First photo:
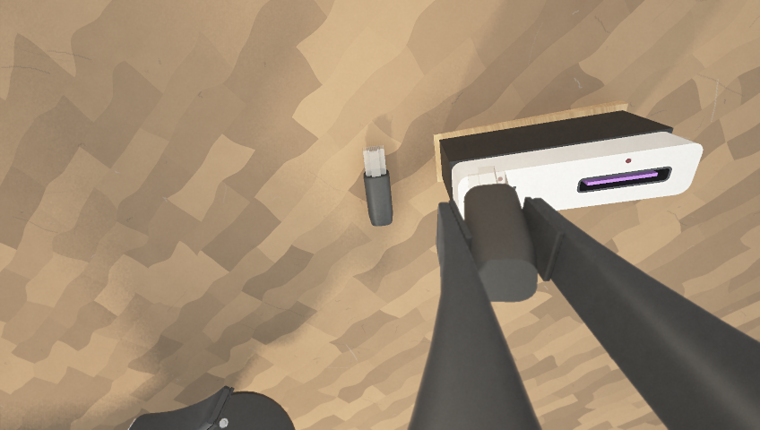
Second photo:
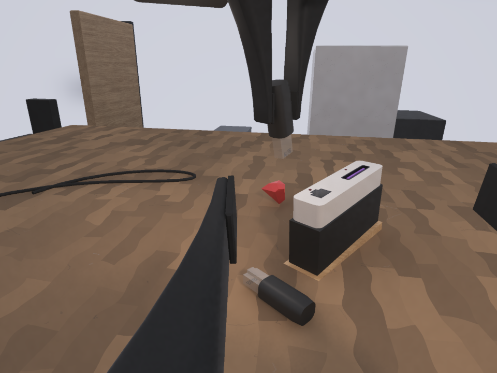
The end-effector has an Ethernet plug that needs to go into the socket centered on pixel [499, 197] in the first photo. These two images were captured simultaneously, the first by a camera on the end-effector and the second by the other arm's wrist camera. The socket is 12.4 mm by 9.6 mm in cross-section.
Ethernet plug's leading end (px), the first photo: [486, 181]
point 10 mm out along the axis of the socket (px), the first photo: [507, 208]
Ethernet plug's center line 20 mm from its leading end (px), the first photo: [491, 213]
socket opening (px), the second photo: [321, 193]
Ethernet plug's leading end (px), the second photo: [283, 154]
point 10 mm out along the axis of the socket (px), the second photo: [321, 179]
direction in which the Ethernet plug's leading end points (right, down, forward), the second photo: [0.16, 0.84, 0.51]
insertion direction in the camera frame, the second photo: [0.04, 0.92, 0.39]
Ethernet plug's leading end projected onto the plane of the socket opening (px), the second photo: [283, 191]
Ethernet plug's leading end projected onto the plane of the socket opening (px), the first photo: [468, 154]

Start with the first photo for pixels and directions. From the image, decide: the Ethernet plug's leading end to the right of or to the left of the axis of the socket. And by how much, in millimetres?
left, 16.2 mm

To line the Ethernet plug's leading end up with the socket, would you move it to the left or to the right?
right

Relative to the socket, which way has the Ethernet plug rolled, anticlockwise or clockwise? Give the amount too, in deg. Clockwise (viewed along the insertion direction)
anticlockwise, 2 degrees

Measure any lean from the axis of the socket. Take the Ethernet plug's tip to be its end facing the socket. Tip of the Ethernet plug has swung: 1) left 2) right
2

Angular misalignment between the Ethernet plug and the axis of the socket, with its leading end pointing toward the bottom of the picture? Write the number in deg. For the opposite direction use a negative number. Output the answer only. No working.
-2

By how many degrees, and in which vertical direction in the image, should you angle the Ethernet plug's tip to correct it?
2° down

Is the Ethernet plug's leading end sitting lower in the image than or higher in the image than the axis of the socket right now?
higher

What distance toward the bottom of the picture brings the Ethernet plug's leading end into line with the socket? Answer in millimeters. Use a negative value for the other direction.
+19.4

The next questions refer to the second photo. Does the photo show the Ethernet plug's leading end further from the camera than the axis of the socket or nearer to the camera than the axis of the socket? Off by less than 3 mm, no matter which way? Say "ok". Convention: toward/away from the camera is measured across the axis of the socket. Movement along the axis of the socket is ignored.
ok

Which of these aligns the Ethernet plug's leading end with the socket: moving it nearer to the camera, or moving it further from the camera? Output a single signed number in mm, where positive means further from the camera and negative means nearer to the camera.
-1.8

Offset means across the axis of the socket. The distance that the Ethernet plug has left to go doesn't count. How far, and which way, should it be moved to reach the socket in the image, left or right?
25.2 mm right

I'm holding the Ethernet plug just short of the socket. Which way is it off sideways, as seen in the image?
Left.
